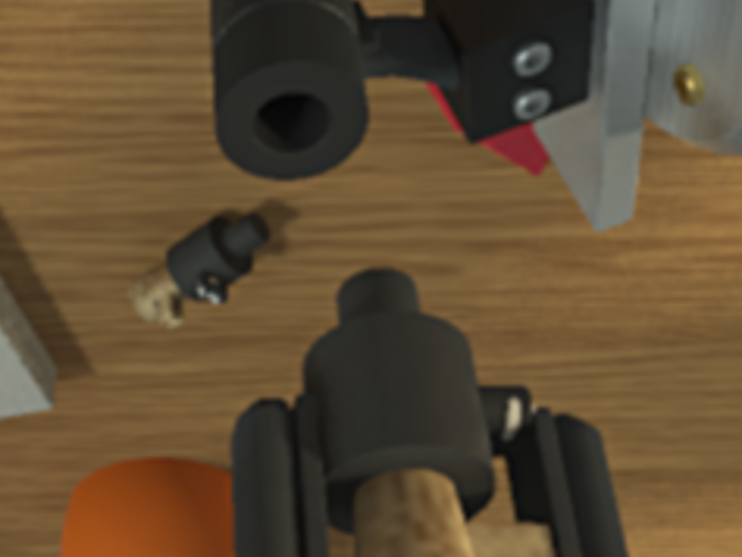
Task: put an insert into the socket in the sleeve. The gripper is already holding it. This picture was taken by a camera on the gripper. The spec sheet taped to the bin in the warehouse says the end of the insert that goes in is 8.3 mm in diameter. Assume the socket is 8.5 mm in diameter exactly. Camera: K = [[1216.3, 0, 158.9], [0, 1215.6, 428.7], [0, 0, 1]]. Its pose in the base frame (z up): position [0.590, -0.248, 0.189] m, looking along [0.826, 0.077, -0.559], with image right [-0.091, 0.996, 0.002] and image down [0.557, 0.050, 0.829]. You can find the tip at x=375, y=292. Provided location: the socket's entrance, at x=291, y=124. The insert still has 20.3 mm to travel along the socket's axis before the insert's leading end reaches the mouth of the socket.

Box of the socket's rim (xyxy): [252, 93, 330, 154]
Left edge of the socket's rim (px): x=252, y=130
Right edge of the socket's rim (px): x=330, y=118
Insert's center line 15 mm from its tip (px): x=392, y=413
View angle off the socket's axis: 42 degrees
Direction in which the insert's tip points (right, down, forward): [0.00, -0.82, 0.57]
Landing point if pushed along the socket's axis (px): x=356, y=154
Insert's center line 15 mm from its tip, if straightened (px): x=392, y=413
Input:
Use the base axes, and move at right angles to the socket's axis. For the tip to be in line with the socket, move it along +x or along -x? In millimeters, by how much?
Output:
4 mm -x
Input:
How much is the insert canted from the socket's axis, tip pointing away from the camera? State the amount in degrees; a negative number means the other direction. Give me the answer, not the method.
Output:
0
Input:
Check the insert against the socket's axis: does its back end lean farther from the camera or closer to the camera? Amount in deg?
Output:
0 degrees
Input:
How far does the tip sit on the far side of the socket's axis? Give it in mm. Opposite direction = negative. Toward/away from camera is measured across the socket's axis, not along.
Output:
6
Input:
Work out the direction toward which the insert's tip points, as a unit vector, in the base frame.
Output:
[0.01, 0.00, -1.00]
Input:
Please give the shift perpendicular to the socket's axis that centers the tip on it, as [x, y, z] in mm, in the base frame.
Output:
[-3.5, -8.0, 0.0]
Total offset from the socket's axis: 9 mm
